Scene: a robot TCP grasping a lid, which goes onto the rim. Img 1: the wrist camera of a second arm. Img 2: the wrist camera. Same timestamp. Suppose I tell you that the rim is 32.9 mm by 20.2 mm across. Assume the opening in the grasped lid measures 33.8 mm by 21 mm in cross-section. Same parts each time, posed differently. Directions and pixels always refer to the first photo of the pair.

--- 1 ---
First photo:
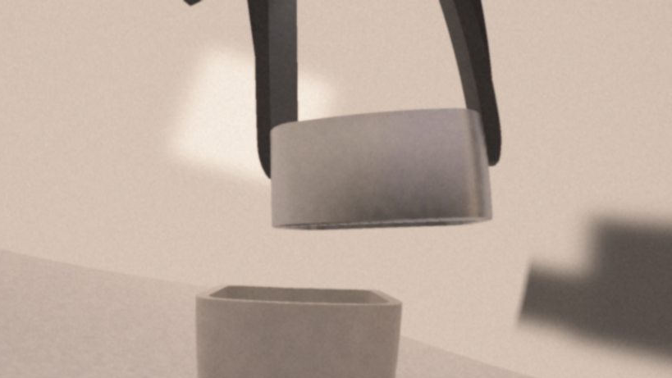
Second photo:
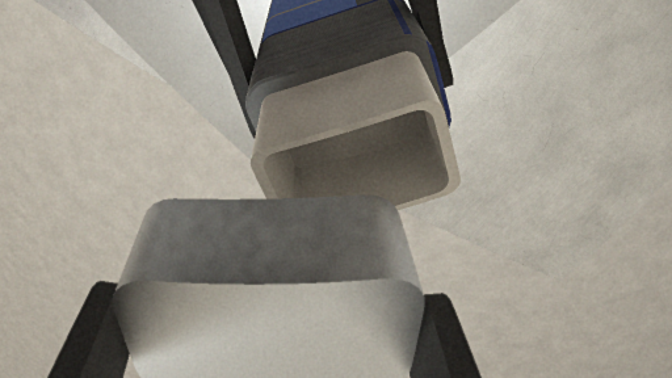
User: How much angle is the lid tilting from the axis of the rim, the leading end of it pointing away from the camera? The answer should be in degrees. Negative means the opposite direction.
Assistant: 2
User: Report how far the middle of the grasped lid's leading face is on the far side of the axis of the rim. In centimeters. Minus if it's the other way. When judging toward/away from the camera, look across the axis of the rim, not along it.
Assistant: 0.51
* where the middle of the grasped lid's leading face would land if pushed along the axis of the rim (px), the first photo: (380, 293)

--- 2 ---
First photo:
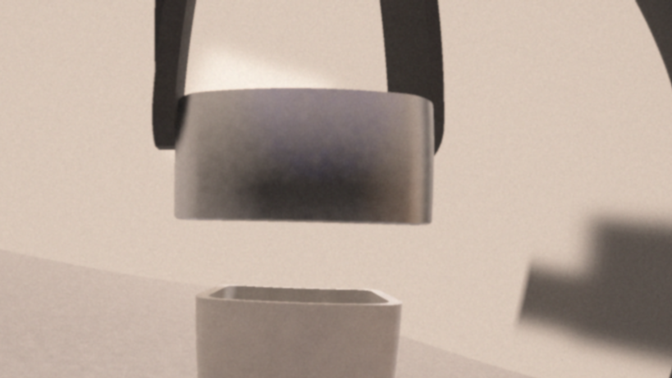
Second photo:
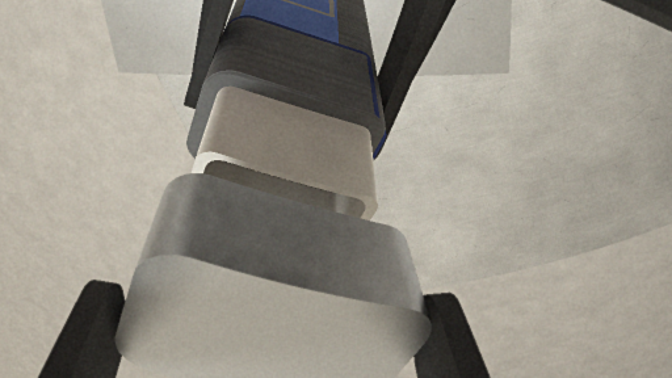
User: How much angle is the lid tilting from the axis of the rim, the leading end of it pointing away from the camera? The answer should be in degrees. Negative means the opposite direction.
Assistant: 10
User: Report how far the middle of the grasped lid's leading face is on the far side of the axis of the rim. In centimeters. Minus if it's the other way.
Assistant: -0.31
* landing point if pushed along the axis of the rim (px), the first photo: (300, 296)

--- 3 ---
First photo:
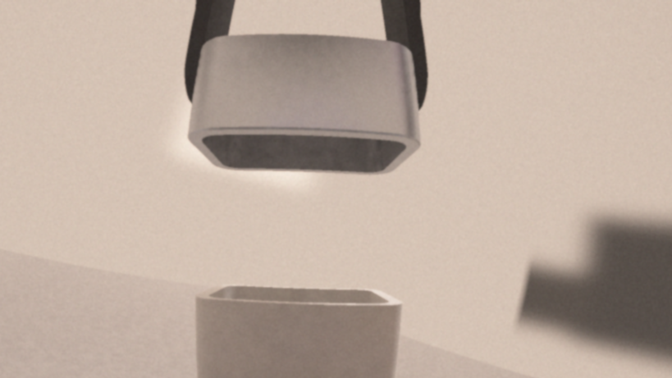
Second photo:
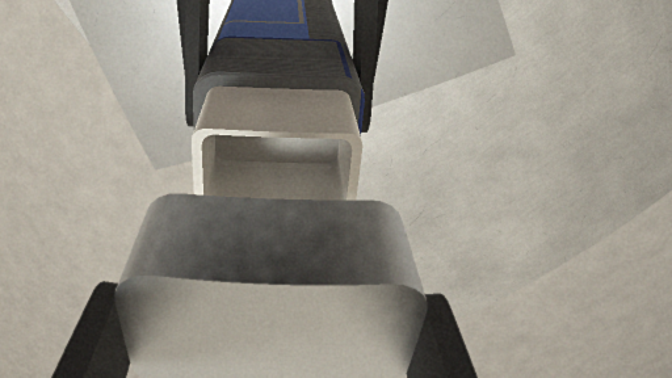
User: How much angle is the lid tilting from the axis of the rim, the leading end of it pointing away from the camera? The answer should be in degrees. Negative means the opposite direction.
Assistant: 0
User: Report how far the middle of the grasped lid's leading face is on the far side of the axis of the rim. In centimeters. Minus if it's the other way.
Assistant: 0.00
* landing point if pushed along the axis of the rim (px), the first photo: (299, 294)

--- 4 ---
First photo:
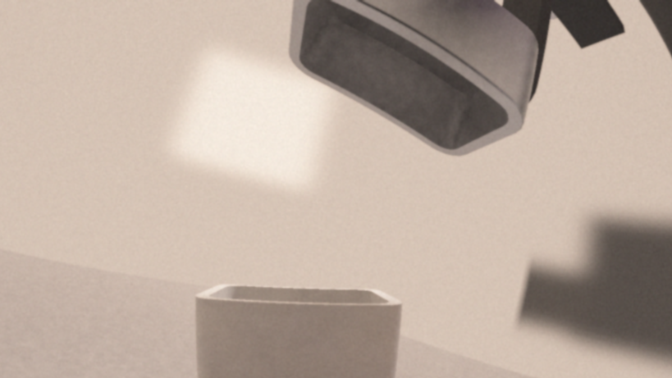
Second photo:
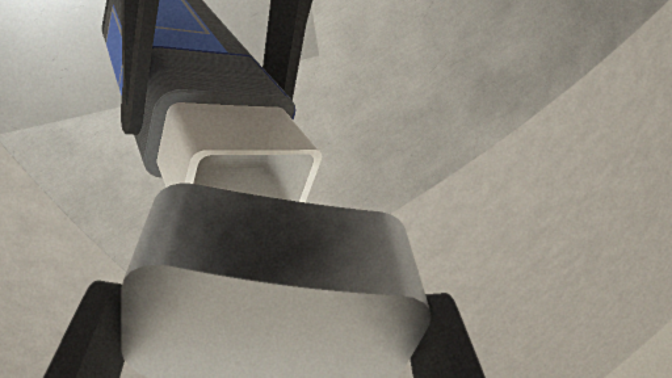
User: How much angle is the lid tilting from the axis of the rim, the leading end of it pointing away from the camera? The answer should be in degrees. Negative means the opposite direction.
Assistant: -5
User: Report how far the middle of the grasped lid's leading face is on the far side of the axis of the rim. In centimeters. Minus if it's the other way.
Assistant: -0.98
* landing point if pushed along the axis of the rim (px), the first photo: (397, 307)

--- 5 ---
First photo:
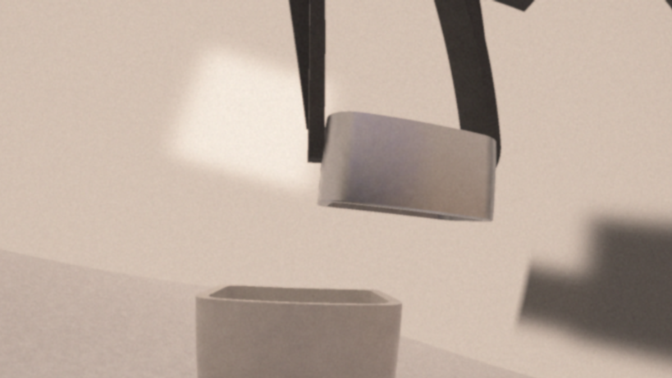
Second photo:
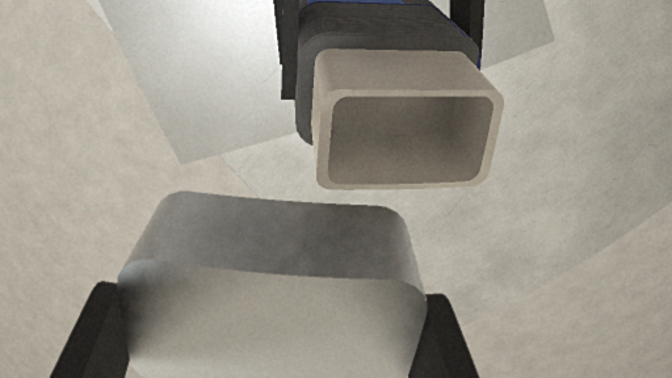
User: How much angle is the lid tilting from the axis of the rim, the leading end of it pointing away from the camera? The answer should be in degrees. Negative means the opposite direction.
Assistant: 5
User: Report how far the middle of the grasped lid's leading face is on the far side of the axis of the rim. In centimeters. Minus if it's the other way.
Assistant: 1.76
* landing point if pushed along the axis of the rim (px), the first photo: (399, 287)

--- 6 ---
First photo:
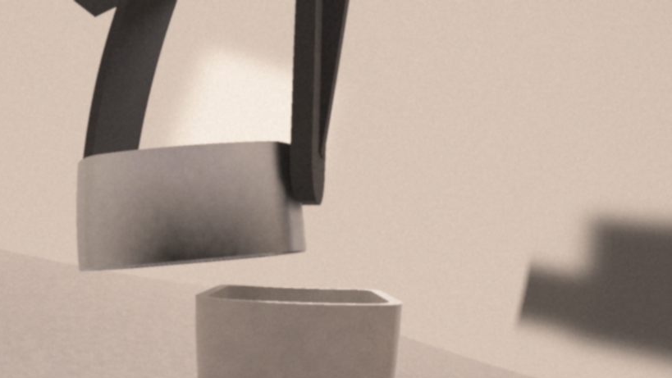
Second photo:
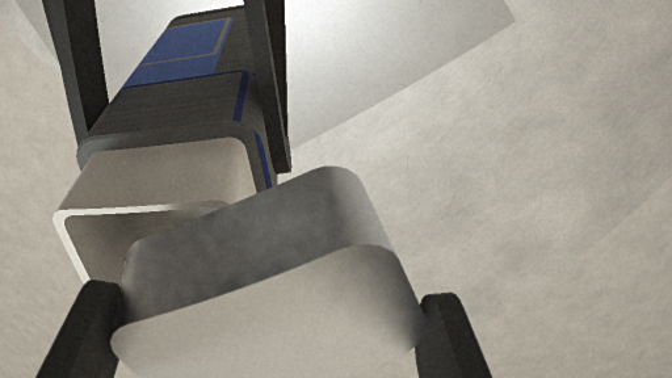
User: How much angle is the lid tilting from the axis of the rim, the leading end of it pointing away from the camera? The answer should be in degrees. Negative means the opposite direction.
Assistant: -2
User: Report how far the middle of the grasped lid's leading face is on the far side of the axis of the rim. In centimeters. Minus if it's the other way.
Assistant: 0.32
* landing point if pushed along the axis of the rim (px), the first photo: (193, 288)
